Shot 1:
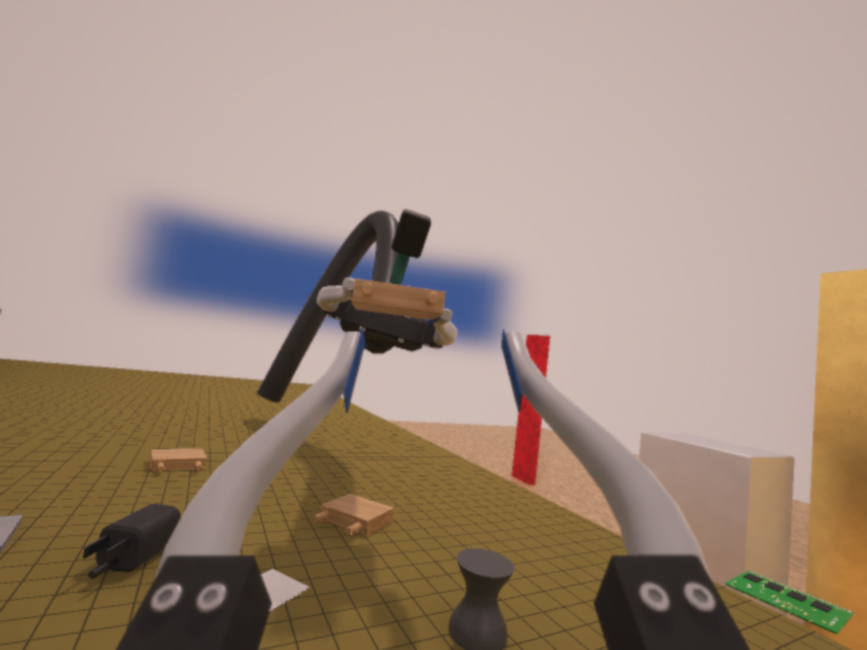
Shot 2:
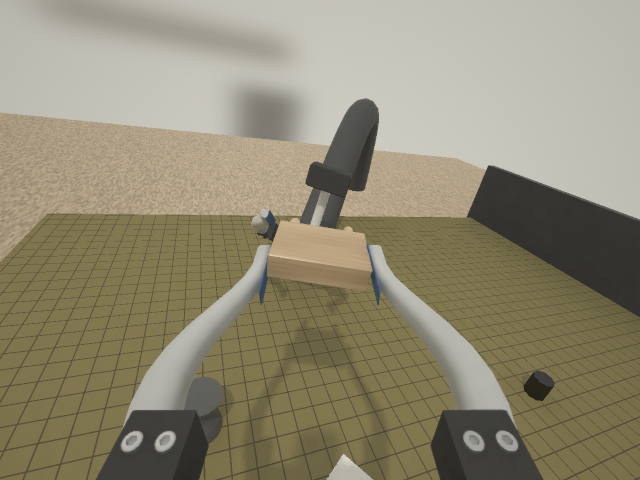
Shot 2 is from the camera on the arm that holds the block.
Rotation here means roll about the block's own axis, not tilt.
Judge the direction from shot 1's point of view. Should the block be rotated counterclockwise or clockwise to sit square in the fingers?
clockwise
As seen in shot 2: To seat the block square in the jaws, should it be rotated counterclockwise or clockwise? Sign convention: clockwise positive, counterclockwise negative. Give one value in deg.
-9
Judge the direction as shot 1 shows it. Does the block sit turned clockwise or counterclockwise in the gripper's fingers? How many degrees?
9° counterclockwise
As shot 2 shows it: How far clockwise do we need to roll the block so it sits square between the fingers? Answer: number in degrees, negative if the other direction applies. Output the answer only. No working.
-9
